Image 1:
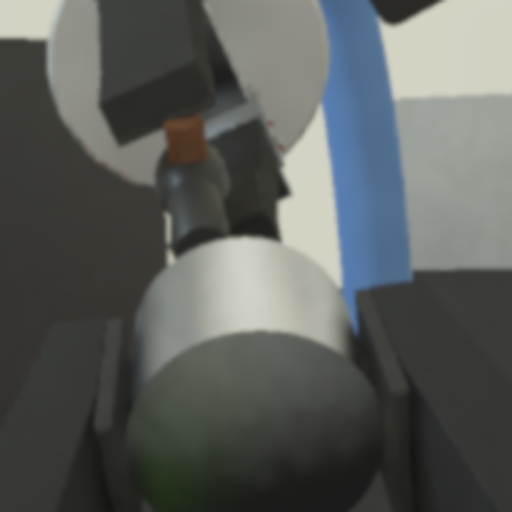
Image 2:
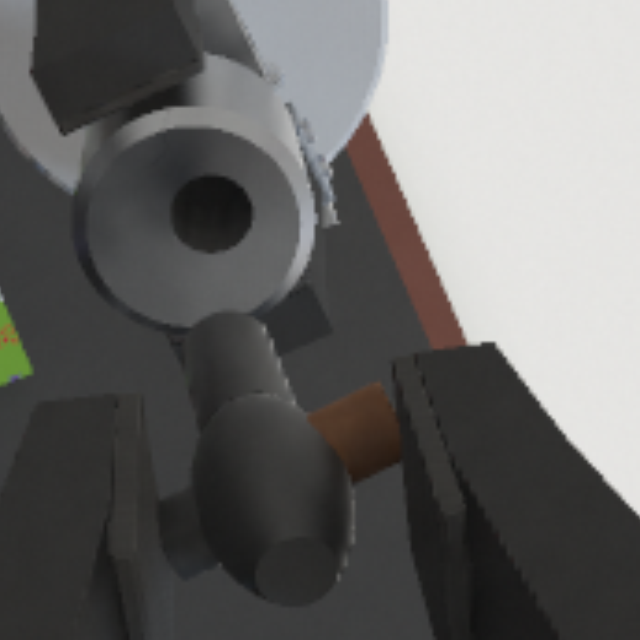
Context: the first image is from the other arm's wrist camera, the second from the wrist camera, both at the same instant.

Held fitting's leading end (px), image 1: [203, 252]
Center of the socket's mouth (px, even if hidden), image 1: [245, 314]
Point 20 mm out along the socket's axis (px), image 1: [238, 262]
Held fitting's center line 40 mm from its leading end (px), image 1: [188, 166]
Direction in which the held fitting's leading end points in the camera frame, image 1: [0.09, 0.28, -0.96]
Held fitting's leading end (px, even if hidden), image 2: [226, 351]
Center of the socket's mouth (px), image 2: [211, 214]
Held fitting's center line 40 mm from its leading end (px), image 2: [284, 532]
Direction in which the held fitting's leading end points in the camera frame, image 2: [-0.13, -0.22, 0.97]
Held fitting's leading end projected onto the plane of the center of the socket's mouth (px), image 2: [218, 257]
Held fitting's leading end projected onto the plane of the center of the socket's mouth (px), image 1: [207, 329]
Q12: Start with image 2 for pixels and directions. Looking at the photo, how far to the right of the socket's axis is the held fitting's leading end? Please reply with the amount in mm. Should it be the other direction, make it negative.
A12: +0.4
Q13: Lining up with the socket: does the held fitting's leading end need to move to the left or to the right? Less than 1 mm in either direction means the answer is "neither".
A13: neither
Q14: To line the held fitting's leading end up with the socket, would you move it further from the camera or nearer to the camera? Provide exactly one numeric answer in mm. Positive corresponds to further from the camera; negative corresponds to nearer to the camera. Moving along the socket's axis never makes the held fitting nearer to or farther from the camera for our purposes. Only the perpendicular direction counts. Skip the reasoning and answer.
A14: -5.8
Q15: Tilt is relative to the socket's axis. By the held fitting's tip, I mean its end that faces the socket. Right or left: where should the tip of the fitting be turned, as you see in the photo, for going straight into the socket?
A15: right
